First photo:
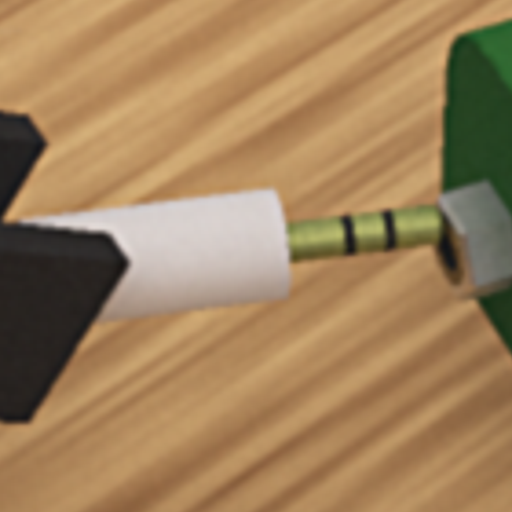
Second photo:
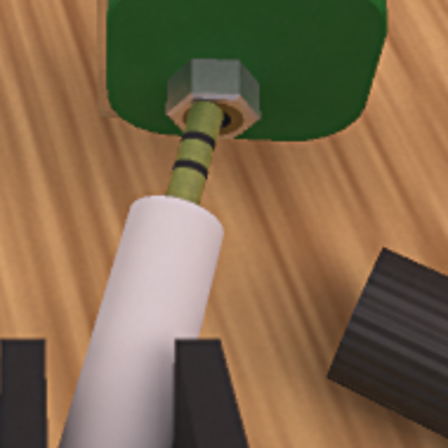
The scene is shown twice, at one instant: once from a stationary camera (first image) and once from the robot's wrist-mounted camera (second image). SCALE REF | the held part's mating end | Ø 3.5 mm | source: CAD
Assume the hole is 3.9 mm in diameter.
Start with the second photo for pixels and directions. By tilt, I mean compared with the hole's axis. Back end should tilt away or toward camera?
away
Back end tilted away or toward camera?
toward
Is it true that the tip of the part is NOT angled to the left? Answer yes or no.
yes
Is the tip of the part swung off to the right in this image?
Yes.
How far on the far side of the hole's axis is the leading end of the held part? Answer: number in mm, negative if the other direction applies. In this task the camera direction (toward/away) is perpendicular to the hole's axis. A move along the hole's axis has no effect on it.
-2.7
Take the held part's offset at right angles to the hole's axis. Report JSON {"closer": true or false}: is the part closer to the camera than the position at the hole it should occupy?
{"closer": true}
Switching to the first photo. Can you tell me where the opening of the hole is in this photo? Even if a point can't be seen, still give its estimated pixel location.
[447, 250]
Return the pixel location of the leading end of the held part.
[440, 223]
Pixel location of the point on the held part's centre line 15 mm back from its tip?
[267, 245]
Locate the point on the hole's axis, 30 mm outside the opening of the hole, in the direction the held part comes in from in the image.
[121, 353]
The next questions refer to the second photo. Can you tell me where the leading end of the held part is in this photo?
[207, 108]
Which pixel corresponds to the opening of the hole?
[213, 119]
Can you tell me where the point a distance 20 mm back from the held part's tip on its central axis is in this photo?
[161, 277]
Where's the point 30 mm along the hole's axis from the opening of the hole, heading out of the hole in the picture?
[211, 397]
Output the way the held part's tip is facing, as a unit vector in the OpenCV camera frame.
[0.31, -0.75, 0.58]
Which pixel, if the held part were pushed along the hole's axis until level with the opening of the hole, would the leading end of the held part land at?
[207, 104]
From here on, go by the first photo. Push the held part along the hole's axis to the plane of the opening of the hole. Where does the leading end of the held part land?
[444, 222]
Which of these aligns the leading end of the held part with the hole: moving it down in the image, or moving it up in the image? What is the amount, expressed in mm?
2.3 mm down
